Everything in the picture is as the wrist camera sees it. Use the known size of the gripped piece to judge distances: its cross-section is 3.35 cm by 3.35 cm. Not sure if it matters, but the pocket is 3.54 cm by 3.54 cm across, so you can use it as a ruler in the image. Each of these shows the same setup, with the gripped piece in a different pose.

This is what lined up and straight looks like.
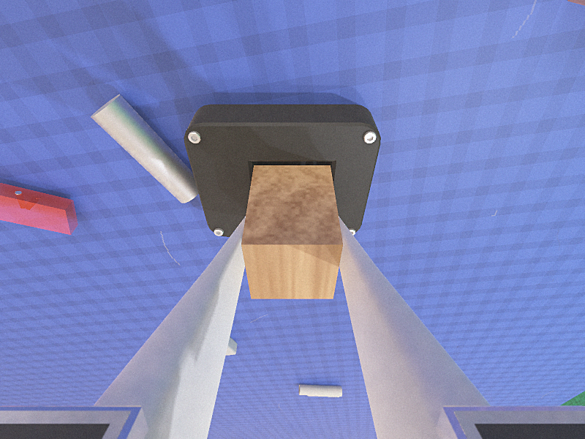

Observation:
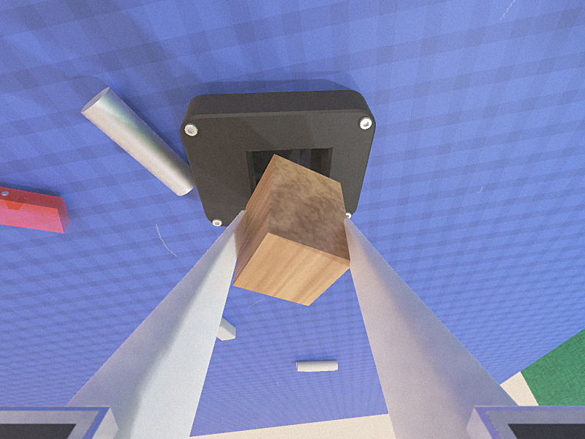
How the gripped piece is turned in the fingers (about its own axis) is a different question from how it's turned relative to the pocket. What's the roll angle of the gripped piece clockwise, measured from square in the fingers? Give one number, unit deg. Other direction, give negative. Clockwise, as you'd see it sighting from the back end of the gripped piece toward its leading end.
27
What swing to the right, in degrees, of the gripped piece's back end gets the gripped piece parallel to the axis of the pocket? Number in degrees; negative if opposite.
4
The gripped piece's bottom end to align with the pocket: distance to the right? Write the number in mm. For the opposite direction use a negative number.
-0.2
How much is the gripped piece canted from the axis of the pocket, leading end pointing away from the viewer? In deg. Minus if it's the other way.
4
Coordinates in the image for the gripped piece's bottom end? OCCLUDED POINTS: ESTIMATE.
(291, 195)
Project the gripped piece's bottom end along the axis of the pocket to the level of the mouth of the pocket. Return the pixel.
(290, 186)
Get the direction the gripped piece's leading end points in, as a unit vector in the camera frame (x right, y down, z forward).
[0.00, -0.70, 0.71]
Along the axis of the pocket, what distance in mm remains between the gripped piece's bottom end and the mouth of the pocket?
6.2 mm

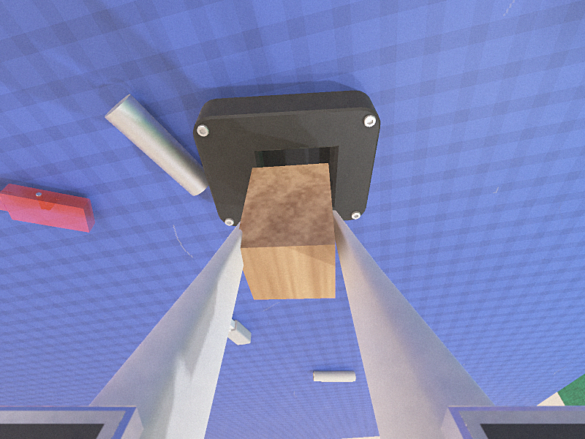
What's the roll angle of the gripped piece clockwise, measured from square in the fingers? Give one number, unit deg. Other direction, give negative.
-6
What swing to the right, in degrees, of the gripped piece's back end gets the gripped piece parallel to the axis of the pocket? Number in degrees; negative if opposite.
3
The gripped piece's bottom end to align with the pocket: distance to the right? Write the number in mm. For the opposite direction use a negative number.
2.4
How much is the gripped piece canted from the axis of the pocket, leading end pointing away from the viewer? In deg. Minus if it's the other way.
0
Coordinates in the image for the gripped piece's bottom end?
(293, 194)
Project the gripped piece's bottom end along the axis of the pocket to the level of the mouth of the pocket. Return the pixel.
(293, 182)
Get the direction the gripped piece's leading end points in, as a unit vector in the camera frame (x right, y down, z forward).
[0.04, -0.71, 0.70]
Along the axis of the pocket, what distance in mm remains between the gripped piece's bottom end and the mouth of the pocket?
9.6 mm

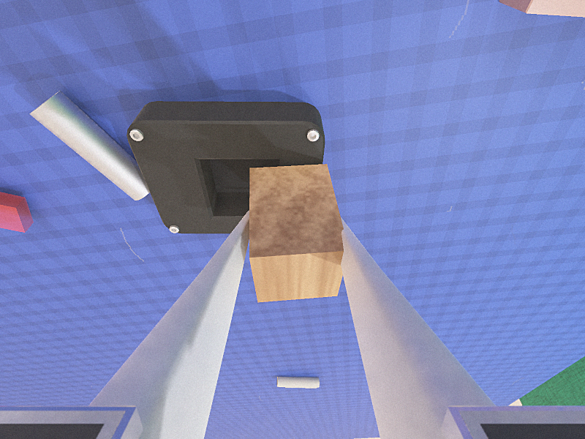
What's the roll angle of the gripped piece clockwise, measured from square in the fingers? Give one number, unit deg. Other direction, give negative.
0
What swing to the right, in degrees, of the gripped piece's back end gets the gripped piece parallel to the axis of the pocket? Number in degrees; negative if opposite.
-4
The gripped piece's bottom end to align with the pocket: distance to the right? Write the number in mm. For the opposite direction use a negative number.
-21.6
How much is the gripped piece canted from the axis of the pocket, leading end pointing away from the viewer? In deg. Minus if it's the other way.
-3
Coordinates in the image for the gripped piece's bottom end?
(288, 193)
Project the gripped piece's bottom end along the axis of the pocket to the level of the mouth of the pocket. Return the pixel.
(288, 190)
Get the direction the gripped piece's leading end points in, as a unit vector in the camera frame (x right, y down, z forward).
[-0.09, -0.76, 0.64]
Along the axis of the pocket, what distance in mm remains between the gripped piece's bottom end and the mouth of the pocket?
2.3 mm

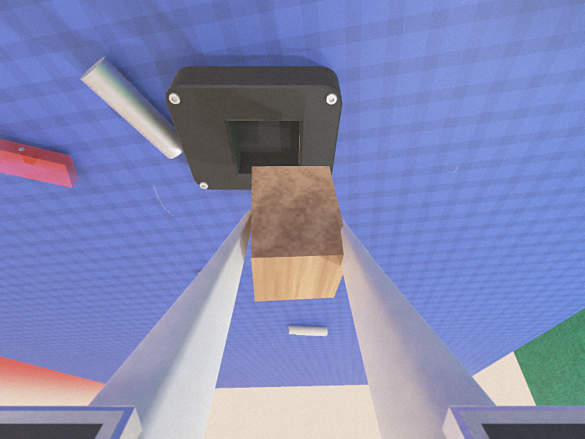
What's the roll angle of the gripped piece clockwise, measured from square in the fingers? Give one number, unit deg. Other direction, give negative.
3
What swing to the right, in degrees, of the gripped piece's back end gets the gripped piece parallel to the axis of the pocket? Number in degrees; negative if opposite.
-5
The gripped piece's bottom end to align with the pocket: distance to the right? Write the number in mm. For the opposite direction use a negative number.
-12.3
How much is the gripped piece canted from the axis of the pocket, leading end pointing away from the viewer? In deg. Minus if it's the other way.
2
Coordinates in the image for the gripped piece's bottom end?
(289, 193)
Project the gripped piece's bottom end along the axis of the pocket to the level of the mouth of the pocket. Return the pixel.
(289, 151)
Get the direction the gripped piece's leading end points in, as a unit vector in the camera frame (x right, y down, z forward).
[-0.08, -0.78, 0.63]
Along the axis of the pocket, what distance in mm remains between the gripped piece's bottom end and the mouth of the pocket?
30.2 mm

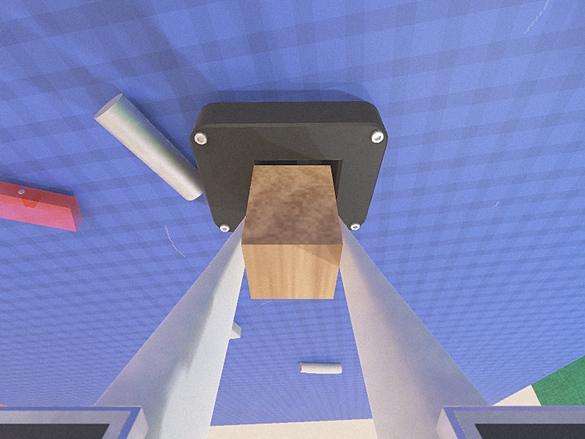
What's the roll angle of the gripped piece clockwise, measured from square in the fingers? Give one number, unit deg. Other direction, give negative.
0
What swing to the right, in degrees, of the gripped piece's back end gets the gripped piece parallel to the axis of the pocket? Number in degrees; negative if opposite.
1
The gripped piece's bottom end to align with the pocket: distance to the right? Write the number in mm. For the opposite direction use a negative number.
2.9
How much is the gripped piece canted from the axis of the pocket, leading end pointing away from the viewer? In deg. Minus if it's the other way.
4
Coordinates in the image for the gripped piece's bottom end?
(292, 195)
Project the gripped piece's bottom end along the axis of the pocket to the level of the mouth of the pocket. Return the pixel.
(292, 192)
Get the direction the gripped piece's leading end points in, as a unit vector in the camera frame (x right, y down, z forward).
[0.00, -0.70, 0.71]
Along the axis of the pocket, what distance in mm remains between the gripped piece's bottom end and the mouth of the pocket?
1.7 mm

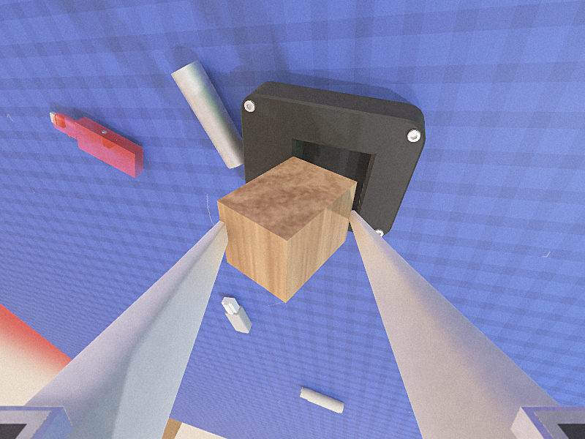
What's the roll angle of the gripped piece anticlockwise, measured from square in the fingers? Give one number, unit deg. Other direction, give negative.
-2
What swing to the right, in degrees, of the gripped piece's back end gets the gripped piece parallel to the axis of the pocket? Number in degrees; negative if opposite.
22
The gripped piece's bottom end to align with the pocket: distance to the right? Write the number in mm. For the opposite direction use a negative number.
0.2
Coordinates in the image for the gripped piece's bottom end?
(319, 199)
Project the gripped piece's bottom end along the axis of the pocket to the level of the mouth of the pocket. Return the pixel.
(325, 186)
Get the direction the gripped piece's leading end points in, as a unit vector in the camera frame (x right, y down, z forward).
[0.62, -0.49, 0.61]
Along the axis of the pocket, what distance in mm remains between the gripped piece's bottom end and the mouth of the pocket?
11.3 mm

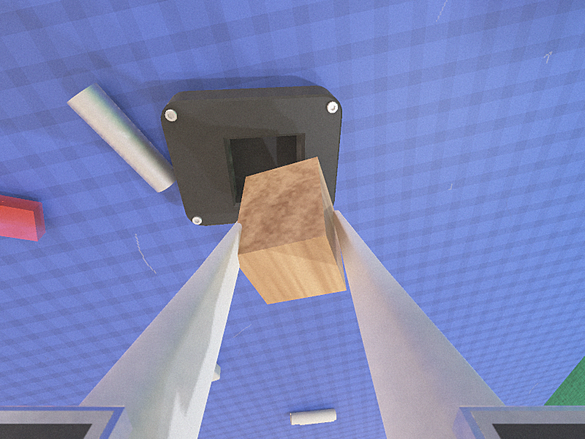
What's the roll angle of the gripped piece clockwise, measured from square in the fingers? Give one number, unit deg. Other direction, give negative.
-18
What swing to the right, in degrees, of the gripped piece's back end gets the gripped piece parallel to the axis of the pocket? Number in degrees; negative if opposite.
9
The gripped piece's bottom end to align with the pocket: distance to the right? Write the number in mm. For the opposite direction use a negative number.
-9.9
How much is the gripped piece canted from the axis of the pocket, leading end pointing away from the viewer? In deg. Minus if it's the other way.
-7
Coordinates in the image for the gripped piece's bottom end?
(292, 195)
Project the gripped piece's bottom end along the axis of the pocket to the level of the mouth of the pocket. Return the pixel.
(288, 179)
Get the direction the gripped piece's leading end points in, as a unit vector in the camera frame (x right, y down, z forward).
[0.00, -0.70, 0.71]
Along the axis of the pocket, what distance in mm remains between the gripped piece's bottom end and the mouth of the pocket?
15.7 mm
